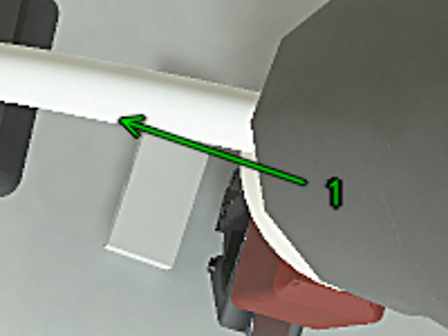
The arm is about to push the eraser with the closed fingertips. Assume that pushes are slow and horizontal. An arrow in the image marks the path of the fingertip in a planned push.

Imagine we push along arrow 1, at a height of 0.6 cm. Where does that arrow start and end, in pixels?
From (304, 182) to (122, 120)

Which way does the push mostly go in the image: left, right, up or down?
left

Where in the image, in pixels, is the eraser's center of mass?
(163, 178)

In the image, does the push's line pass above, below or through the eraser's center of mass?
Above it

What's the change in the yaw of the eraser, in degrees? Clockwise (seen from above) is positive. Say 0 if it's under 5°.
-61
